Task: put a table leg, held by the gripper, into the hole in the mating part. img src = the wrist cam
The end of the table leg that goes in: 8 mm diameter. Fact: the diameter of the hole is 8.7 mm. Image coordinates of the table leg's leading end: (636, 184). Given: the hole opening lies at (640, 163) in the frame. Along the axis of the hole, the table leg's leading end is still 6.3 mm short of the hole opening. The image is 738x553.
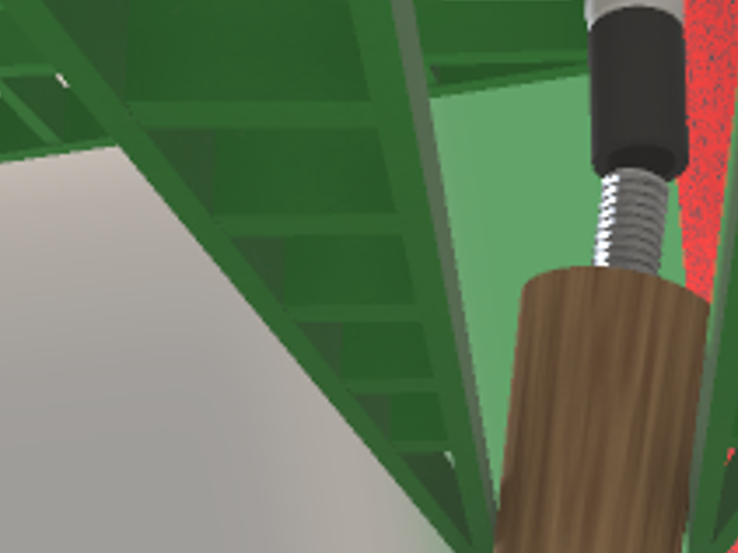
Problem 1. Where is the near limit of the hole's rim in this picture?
(640, 144)
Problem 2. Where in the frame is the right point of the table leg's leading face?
(669, 188)
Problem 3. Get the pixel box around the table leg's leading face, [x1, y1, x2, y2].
[603, 167, 669, 201]
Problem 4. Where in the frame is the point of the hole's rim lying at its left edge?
(604, 165)
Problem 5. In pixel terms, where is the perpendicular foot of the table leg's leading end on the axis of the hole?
(642, 214)
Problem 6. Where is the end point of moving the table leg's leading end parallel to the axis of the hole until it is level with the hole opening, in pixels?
(634, 131)
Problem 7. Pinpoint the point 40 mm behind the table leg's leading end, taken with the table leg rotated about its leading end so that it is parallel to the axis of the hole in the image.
(649, 530)
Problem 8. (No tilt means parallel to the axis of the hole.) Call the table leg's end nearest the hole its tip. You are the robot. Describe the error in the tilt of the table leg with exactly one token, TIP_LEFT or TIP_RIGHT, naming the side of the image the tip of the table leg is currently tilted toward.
TIP_RIGHT
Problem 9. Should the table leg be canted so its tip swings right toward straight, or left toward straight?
Left
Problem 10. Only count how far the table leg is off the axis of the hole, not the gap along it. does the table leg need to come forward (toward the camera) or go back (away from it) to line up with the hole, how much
back, 7.3 mm
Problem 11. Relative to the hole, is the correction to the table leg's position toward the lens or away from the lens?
Away from the lens
